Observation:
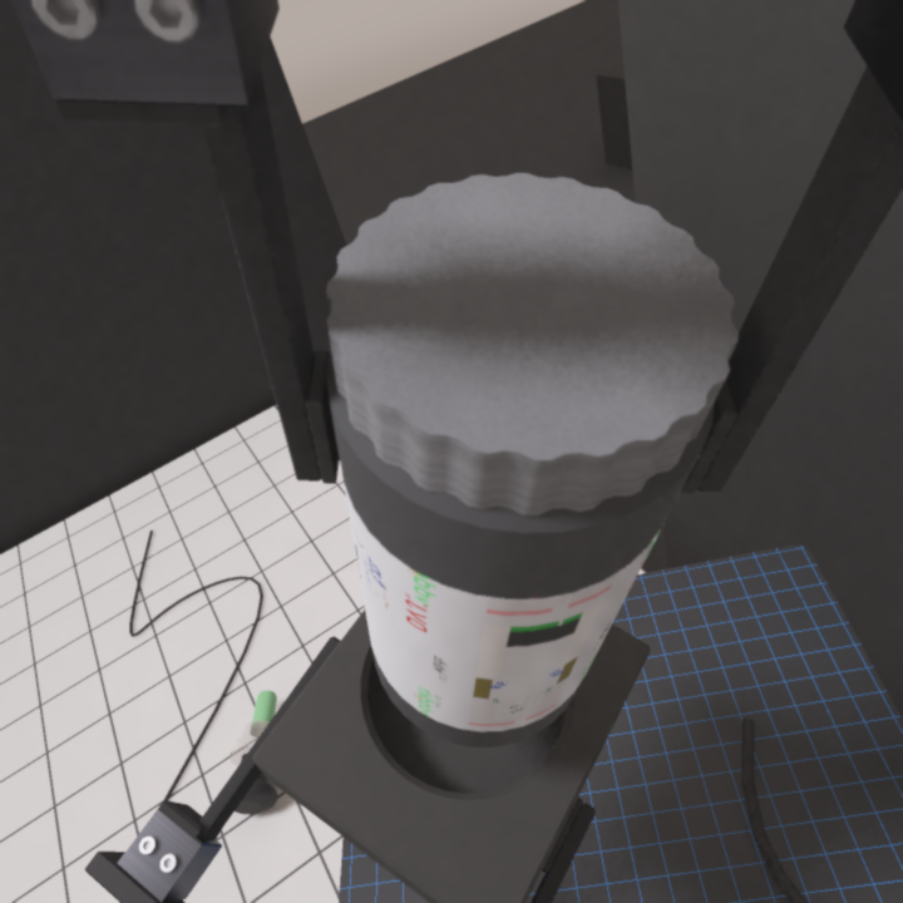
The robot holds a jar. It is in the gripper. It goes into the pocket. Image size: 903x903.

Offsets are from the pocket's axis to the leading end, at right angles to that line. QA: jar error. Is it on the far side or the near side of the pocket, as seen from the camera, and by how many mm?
Far side, 3.8 mm
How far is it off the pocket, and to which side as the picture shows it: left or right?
1.4 mm to the right
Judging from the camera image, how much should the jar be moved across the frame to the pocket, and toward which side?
1.4 mm toward the left
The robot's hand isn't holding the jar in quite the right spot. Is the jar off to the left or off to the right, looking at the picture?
It's off to the right.
